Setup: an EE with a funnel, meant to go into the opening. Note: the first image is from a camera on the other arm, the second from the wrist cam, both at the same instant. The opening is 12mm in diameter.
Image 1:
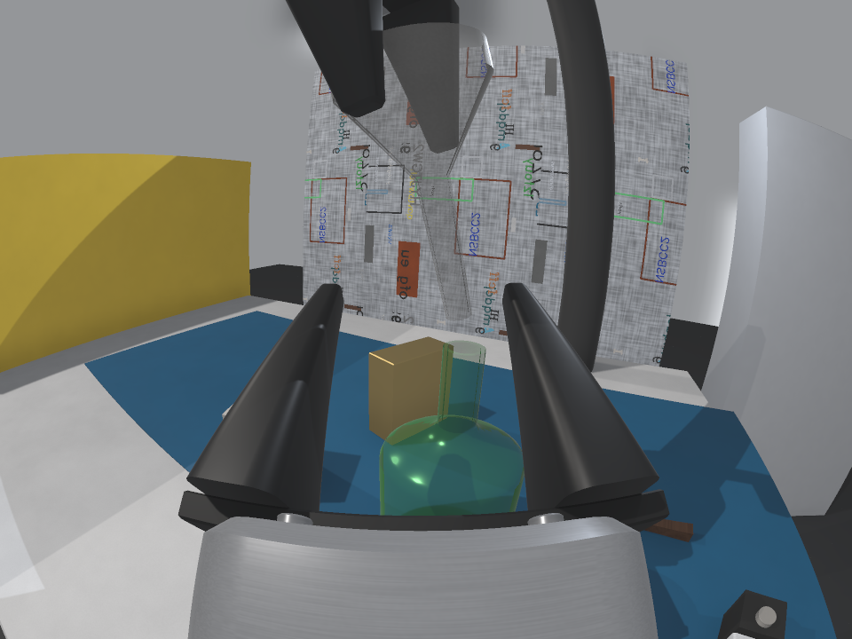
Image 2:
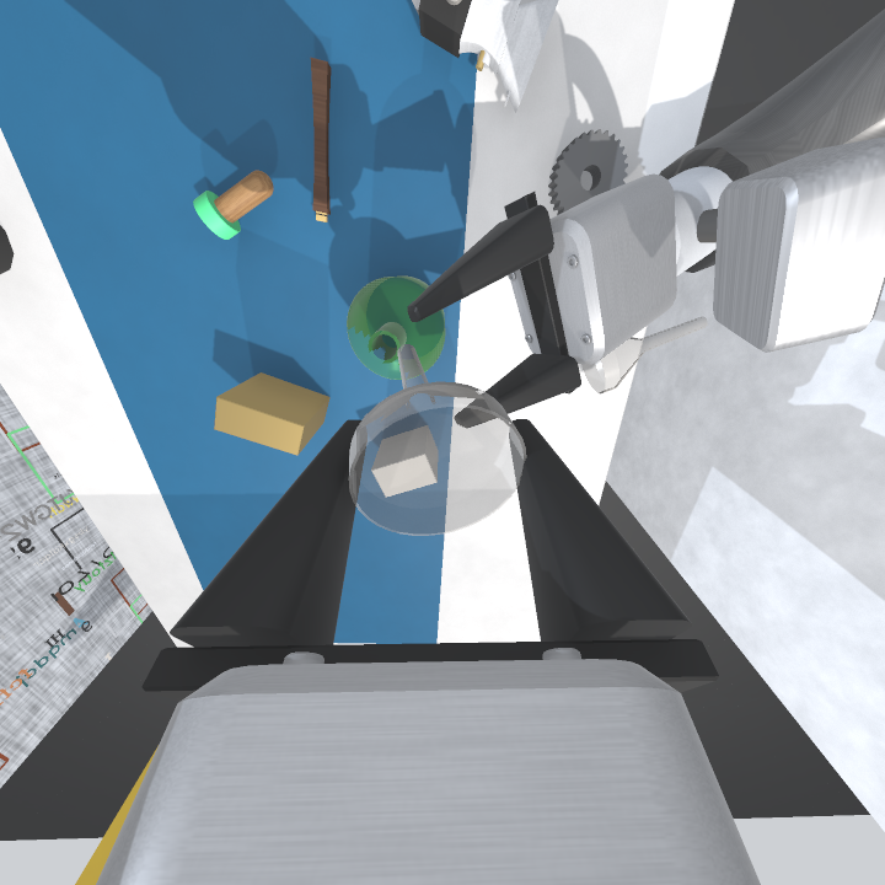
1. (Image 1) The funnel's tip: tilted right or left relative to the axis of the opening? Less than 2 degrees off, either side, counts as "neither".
right
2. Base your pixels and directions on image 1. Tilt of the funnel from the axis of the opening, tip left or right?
right
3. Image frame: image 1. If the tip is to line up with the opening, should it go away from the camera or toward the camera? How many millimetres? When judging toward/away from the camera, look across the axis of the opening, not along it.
away, 11.8 mm
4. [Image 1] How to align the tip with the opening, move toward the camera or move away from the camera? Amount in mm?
away, 11.8 mm
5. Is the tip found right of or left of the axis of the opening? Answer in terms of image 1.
left
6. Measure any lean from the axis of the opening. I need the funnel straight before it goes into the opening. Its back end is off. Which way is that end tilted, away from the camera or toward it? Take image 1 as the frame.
Toward the camera.
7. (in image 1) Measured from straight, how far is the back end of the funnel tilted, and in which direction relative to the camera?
8°, toward the camera
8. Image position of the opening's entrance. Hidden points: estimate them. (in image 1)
x=464, y=347
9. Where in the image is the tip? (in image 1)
x=458, y=315
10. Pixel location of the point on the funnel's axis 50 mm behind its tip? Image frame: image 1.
x=427, y=154
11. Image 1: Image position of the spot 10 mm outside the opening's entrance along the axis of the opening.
x=467, y=320
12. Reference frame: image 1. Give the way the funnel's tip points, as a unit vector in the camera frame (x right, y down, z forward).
[0.19, 0.91, 0.36]
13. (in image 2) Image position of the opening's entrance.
x=384, y=347
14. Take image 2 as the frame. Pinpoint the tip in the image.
x=406, y=353
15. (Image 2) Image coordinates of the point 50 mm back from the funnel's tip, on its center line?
x=423, y=414
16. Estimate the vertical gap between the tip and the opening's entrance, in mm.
14.7 mm
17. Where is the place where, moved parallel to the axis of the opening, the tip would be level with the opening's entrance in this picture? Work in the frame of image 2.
x=409, y=346
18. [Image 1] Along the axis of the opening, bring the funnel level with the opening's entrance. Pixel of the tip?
x=455, y=359
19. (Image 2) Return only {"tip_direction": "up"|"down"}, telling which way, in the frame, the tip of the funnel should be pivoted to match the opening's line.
{"tip_direction": "down"}
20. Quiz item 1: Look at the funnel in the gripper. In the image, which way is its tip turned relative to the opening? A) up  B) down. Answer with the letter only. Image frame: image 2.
A
